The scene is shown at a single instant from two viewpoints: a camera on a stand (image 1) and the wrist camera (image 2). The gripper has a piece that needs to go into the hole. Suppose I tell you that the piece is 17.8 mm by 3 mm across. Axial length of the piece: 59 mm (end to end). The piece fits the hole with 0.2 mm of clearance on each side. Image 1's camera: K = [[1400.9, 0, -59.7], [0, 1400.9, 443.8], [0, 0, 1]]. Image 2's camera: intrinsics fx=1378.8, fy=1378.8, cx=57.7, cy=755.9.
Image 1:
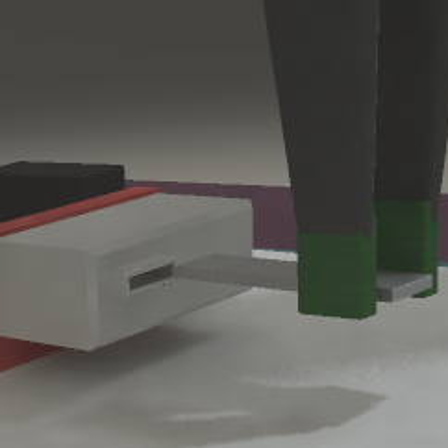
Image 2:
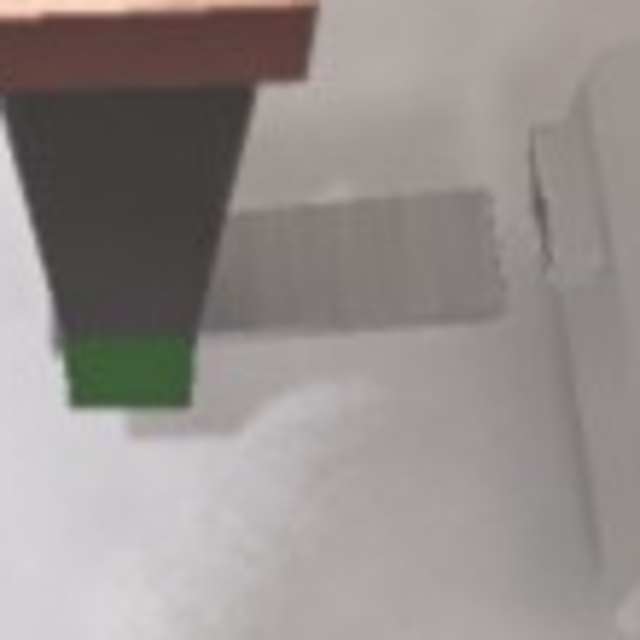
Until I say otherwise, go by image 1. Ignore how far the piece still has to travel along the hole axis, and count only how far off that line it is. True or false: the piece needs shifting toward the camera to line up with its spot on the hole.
True

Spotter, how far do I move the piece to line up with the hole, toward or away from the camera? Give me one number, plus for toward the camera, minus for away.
+7 mm

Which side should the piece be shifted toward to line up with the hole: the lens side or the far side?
the lens side

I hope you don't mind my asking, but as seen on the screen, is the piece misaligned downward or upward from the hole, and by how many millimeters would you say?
Upward, 4 mm
